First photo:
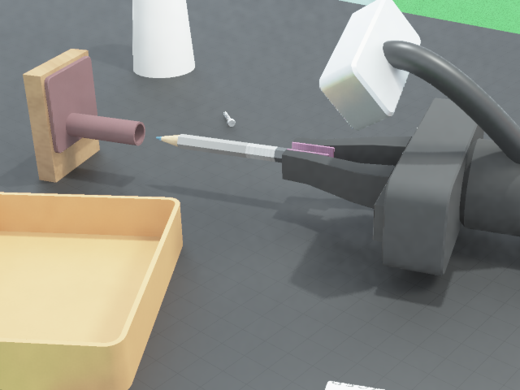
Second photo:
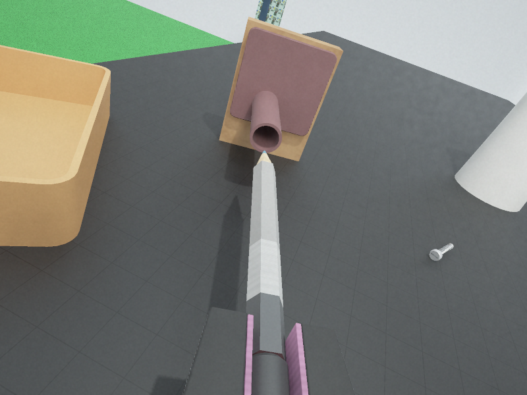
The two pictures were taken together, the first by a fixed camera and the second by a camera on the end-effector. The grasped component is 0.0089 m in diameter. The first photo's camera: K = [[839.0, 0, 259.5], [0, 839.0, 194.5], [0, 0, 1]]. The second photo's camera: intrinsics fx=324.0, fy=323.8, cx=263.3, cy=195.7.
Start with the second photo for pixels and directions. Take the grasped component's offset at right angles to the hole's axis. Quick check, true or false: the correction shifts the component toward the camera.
True

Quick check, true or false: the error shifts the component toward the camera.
False

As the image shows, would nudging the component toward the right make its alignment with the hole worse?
No

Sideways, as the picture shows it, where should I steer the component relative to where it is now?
Further right
